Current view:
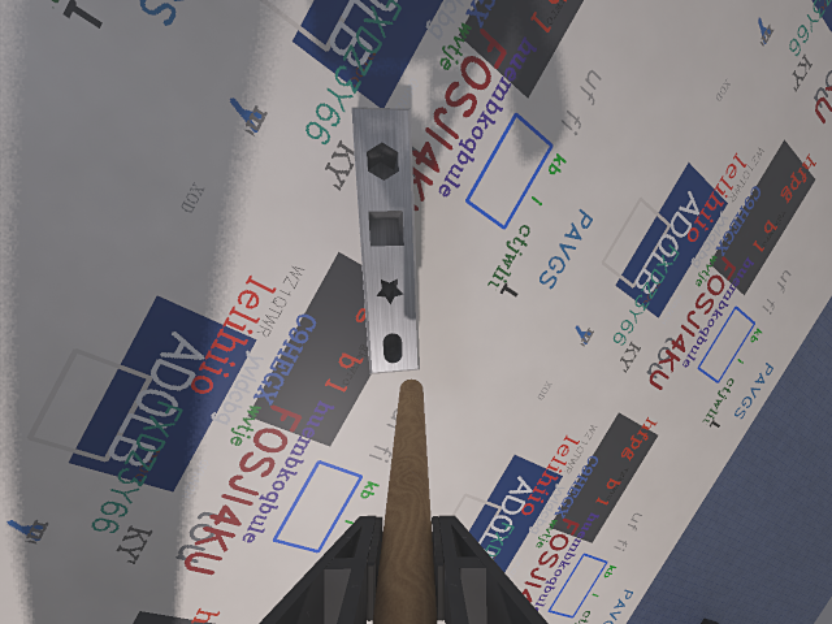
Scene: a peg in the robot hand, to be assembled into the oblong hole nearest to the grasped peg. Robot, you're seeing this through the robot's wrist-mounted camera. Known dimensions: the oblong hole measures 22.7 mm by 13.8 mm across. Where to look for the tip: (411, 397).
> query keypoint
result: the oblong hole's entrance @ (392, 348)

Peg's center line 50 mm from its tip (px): (409, 460)
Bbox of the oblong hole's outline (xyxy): [383, 333, 402, 363]
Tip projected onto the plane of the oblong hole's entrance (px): (401, 361)
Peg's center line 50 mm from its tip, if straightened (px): (427, 458)
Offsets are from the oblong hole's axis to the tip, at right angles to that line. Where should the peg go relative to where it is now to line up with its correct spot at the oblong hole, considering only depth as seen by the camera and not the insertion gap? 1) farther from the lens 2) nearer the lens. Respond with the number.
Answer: 2
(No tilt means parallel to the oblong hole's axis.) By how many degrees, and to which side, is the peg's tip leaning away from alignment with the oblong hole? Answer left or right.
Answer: 7.8 degrees, right
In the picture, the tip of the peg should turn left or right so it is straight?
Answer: left
